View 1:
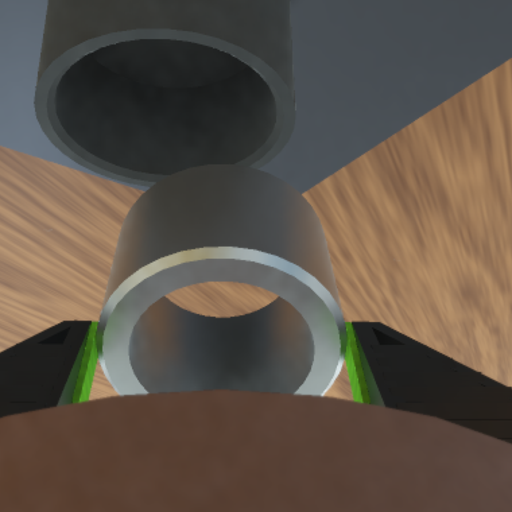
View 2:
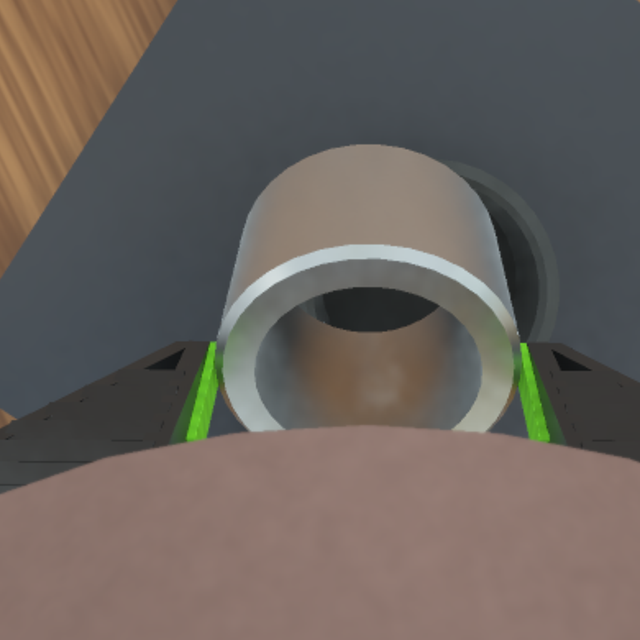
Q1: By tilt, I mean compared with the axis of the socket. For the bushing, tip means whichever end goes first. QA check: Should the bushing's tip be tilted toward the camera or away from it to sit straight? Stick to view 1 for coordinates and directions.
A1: The tip should be tilted 31° toward the camera.
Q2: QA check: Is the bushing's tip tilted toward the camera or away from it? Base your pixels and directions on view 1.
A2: The tip is tilted 31° away from the camera.
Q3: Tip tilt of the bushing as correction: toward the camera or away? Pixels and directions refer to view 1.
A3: As correction, the tip should be tilted 31° toward the camera.
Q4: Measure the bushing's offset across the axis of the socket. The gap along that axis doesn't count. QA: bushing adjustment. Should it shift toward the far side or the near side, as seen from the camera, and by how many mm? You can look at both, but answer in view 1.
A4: Near side, 7.0 mm
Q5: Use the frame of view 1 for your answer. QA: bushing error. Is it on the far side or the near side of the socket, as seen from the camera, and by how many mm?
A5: Far side, 7.0 mm
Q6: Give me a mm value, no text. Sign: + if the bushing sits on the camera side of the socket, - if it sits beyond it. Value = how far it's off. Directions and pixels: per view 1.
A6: -7.0
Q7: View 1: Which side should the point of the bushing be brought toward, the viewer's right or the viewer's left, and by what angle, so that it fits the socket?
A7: The viewer's left, 2°
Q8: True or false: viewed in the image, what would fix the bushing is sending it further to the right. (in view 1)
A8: False
